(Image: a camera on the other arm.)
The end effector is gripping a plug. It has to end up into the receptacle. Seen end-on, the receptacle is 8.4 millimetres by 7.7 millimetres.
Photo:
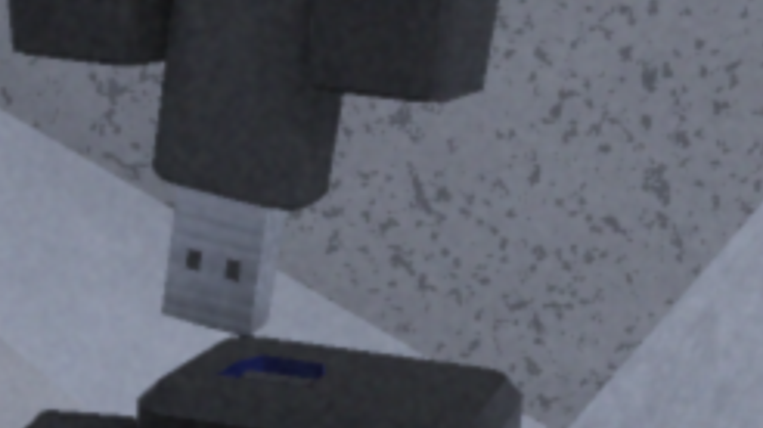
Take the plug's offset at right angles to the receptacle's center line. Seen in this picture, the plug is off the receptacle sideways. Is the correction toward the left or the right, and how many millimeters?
Toward the right, 5.0 mm
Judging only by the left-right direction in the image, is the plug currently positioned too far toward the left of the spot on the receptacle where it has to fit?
Yes
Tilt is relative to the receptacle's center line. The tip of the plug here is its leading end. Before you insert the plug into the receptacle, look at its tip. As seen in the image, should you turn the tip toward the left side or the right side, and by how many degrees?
The right side, 6 degrees
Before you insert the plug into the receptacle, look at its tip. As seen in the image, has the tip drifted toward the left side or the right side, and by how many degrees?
The left side, 6 degrees
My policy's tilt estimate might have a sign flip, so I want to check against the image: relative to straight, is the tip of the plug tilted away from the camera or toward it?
The tip is tilted away from the camera.
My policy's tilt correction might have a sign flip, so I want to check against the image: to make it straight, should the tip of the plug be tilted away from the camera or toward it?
The tip should be tilted toward the camera.
